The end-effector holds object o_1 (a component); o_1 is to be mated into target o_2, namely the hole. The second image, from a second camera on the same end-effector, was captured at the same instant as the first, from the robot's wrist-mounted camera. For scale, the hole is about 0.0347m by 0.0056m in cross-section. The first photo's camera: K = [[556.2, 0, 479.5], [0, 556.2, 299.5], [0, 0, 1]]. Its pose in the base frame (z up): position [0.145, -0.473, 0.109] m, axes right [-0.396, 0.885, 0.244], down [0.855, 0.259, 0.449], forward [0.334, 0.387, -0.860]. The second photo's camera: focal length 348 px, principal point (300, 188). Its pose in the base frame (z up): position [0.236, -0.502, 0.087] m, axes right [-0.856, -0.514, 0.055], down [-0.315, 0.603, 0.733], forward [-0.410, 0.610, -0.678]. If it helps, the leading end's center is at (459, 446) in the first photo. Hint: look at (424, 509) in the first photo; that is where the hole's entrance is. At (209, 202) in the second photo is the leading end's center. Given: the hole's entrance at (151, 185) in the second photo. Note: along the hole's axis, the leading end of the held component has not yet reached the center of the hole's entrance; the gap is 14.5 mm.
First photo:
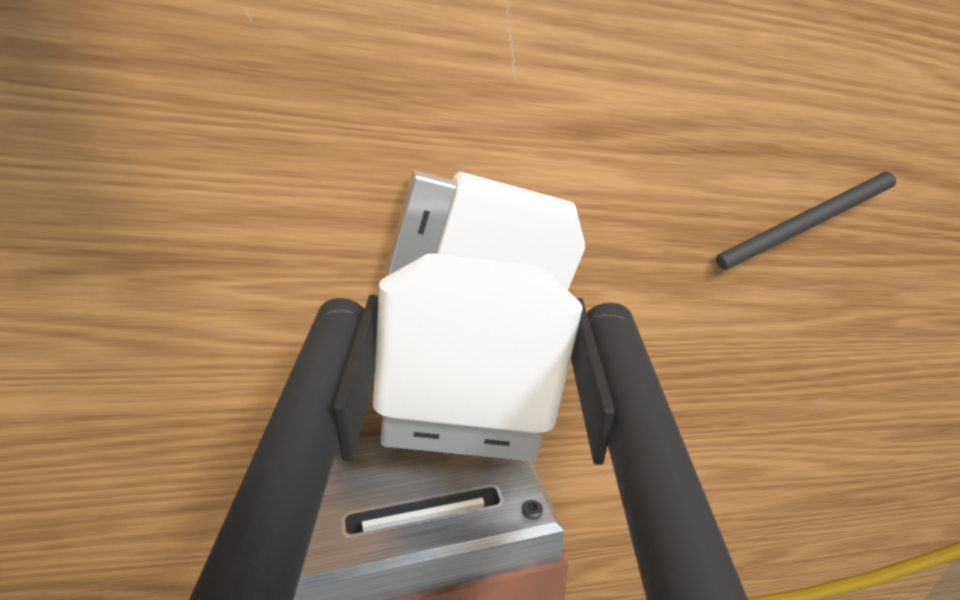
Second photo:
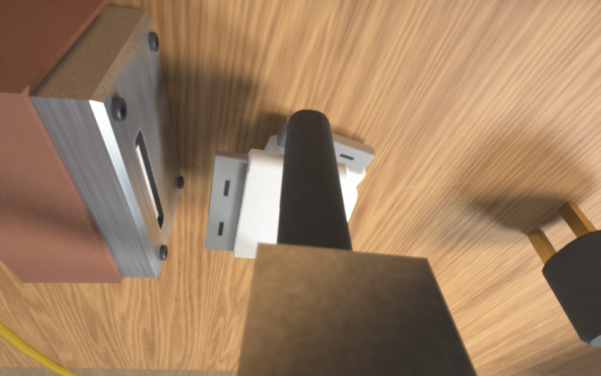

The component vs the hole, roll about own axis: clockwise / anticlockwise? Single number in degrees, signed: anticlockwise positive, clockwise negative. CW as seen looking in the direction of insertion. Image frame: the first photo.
-14
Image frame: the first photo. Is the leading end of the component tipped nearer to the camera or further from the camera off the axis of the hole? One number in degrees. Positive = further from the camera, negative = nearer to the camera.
-1
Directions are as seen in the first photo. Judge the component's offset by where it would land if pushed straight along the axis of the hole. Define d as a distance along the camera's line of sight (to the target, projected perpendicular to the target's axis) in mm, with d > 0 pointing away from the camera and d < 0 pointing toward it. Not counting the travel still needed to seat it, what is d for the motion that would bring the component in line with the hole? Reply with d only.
-3.5
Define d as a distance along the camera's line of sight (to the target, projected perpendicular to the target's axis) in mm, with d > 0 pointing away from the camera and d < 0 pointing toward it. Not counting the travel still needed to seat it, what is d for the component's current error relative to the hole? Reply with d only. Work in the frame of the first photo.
3.5
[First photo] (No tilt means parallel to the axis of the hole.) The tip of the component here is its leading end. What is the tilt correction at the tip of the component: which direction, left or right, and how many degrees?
Right, 8°
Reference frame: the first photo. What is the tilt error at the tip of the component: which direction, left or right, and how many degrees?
Left, 8°
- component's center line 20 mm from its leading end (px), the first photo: (470, 370)
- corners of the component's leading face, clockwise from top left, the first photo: (383, 431), (535, 446), (537, 462), (379, 446)
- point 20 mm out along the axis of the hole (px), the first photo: (419, 441)
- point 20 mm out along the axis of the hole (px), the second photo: (226, 188)
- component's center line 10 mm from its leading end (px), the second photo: (243, 206)
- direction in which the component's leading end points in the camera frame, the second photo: [-0.97, -0.13, -0.22]
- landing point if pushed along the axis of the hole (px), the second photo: (159, 200)
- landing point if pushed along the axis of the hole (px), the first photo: (461, 494)
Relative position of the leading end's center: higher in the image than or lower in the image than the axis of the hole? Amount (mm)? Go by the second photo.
lower, 4.3 mm
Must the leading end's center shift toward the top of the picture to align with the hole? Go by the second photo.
yes
